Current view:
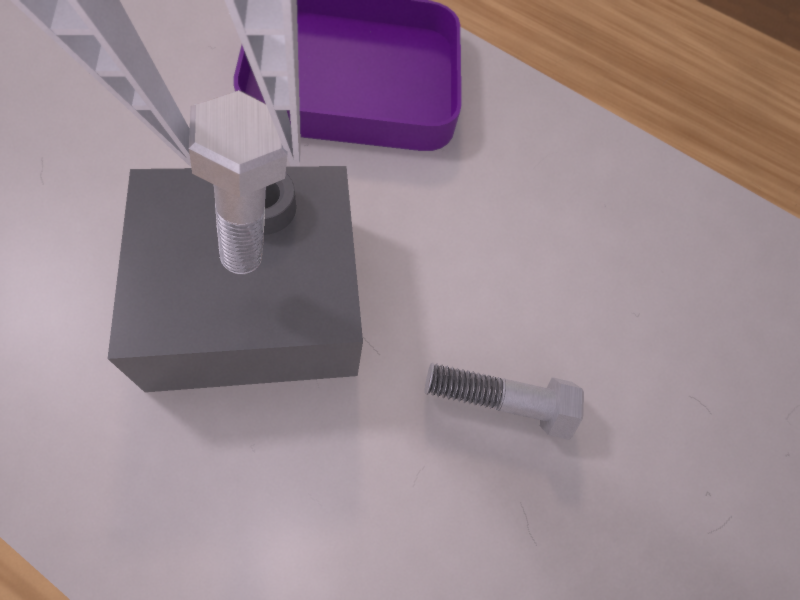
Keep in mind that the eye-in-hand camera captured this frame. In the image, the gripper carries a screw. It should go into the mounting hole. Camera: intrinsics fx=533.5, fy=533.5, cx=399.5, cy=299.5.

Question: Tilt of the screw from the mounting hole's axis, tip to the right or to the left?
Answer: left

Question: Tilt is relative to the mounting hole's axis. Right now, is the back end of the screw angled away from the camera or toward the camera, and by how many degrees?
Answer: Toward the camera, 2.6 degrees

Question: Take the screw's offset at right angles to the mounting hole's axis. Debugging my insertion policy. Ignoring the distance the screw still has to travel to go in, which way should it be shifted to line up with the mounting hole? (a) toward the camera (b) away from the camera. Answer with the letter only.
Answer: b

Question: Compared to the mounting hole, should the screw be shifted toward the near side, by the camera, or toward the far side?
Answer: Toward the far side, 38.1 mm.

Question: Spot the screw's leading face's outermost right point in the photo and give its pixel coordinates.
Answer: (260, 254)

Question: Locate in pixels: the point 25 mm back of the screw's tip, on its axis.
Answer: (240, 221)

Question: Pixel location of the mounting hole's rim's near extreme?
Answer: (263, 206)

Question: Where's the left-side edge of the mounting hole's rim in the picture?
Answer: (240, 193)

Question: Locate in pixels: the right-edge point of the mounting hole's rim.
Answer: (279, 187)

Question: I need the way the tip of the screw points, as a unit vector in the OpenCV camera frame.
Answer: [-0.25, 0.42, 0.87]

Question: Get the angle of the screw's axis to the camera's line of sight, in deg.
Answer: 29.0°

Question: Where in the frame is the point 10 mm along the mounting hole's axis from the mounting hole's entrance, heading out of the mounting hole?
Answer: (257, 175)

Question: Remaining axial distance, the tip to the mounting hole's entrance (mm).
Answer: 11.1 mm

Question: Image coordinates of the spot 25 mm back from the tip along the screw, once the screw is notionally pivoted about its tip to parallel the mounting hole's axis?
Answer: (230, 220)

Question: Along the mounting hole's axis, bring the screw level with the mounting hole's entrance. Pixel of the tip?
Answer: (245, 271)
